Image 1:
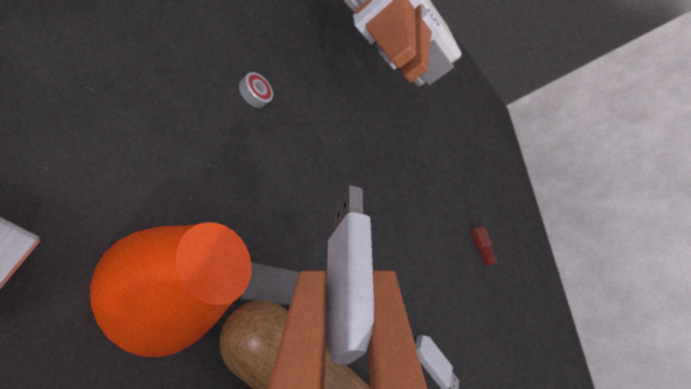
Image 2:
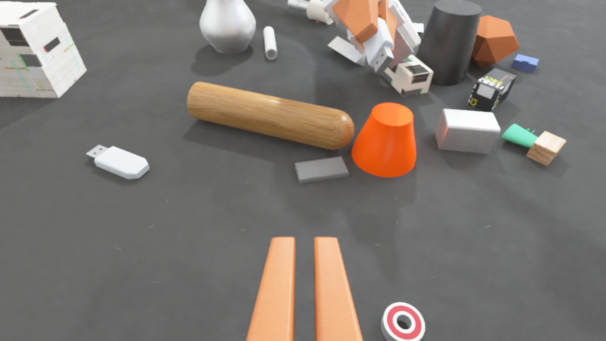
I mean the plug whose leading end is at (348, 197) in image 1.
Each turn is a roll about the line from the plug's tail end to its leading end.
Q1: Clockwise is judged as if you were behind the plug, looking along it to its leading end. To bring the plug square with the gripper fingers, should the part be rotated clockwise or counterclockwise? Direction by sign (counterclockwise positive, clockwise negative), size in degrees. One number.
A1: +23
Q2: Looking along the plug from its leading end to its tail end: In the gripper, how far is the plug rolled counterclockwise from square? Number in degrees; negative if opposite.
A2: +23
